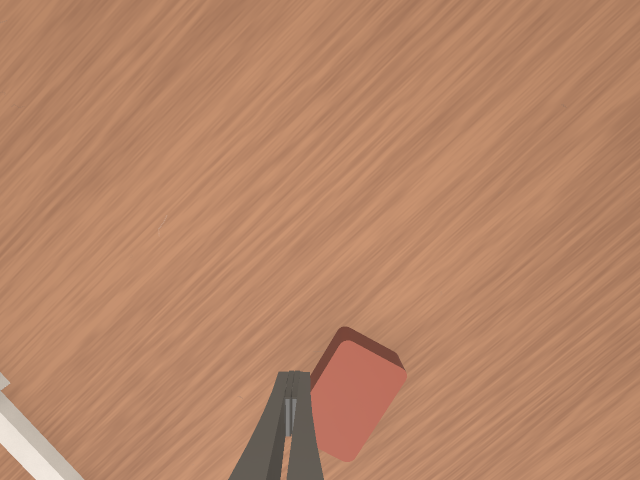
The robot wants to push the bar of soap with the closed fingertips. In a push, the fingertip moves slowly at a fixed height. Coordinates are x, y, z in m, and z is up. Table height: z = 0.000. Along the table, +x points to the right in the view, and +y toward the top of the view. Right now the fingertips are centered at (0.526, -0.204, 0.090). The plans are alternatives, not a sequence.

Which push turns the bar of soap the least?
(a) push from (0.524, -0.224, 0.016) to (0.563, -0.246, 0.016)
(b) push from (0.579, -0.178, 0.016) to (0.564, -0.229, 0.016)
(b)

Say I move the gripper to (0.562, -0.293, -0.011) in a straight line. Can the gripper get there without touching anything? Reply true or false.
false

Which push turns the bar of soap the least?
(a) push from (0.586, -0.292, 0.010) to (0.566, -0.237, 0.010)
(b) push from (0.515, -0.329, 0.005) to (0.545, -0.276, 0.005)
(b)

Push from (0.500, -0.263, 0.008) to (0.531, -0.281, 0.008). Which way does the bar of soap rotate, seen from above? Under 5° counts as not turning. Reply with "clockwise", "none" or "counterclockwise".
counterclockwise

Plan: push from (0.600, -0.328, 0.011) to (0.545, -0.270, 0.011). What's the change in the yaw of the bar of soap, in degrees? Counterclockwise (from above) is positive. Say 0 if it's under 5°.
-35

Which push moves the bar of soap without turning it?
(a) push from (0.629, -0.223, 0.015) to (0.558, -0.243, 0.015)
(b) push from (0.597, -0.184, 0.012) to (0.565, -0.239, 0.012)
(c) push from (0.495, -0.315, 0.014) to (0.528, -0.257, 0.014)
(b)

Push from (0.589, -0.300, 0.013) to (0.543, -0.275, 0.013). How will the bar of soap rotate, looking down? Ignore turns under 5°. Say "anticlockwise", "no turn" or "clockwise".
clockwise

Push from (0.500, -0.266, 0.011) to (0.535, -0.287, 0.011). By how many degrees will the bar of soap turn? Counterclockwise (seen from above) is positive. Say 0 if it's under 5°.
26

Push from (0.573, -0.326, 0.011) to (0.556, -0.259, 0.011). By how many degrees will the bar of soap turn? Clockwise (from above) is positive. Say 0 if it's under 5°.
21

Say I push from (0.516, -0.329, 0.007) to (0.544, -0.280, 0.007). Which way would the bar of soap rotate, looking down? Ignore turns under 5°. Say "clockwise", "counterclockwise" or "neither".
neither
